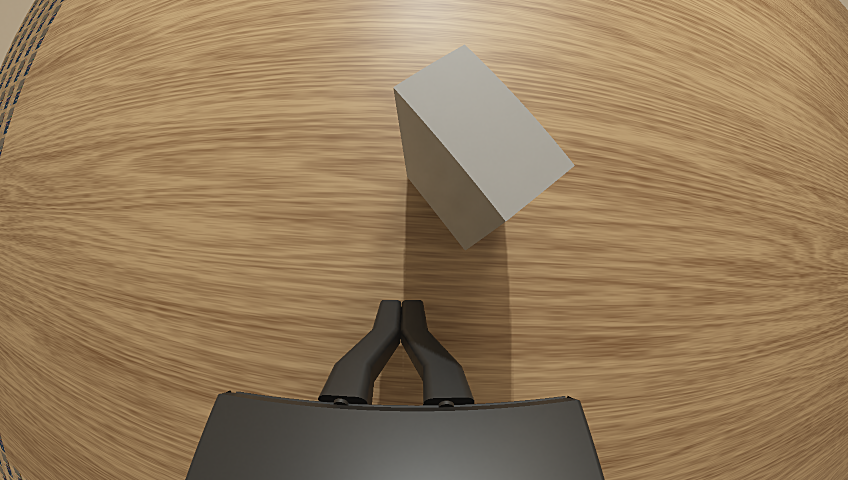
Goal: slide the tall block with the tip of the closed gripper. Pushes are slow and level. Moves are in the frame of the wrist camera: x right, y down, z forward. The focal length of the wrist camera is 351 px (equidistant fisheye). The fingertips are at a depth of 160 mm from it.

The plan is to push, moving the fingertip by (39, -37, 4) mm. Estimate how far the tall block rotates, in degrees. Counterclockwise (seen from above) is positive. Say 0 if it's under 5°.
27

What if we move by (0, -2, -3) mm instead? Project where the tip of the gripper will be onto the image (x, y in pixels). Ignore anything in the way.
(401, 305)

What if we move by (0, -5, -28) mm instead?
(397, 309)

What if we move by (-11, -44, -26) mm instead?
(368, 210)

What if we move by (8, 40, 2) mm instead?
(420, 387)

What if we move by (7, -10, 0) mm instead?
(416, 287)
